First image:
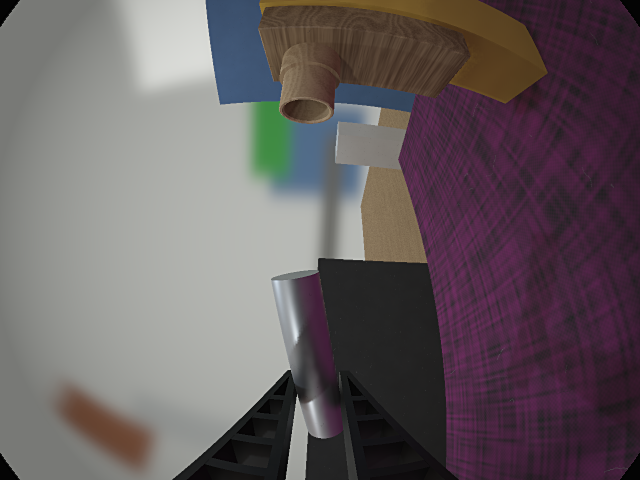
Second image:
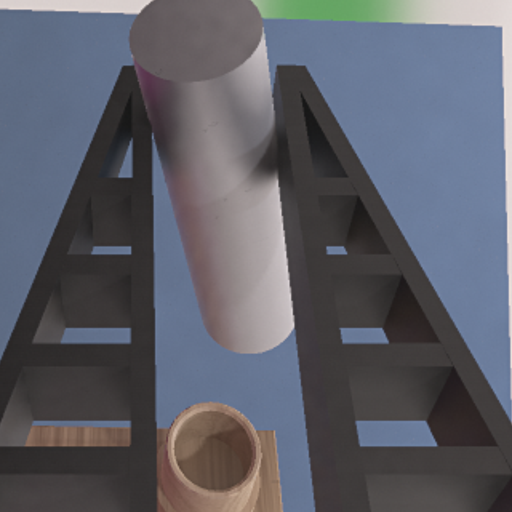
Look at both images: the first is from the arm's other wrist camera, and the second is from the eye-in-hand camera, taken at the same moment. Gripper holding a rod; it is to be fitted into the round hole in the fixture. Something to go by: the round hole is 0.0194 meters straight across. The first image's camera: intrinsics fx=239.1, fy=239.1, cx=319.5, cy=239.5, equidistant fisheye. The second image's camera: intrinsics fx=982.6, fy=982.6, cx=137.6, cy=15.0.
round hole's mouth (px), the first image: (306, 112)
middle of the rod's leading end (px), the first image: (294, 275)
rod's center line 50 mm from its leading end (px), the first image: (316, 382)
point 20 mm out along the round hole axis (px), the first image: (302, 154)
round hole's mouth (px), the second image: (213, 448)
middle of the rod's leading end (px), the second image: (249, 307)
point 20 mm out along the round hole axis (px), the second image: (222, 413)
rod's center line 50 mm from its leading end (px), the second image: (219, 153)
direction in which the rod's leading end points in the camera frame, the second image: [0.17, 0.70, 0.69]
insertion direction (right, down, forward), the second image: [-0.05, 0.71, 0.70]
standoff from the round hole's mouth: 68.3 mm
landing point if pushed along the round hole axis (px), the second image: (213, 448)
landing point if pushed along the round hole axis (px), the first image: (306, 112)
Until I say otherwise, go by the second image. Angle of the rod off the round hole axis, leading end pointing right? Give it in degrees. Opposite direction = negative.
12
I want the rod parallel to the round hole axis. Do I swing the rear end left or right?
right
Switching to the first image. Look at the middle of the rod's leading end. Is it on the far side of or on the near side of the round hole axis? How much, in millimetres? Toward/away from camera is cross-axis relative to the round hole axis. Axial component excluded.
0.0 mm
